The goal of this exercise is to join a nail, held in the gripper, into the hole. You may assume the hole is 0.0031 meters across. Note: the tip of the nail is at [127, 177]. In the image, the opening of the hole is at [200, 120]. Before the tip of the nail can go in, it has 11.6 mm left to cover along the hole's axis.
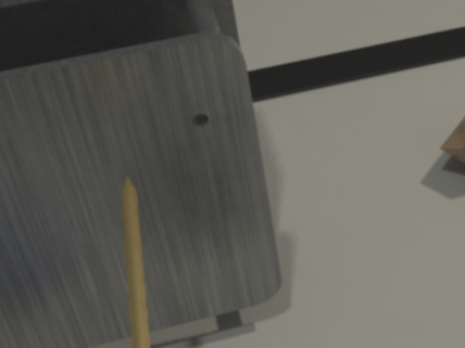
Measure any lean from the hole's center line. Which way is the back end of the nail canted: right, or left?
It's canted left.

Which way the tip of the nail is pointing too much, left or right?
It points too much to the right.

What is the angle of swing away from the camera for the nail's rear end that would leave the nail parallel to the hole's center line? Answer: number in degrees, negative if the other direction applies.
0.5

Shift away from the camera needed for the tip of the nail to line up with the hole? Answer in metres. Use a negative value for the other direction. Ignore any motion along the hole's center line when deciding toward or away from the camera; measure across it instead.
-0.0009
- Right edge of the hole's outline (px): [208, 118]
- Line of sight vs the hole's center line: 38.3°
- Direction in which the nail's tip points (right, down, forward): [-0.25, -0.66, 0.71]
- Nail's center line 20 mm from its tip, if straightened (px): [140, 250]
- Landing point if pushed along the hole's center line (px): [120, 139]
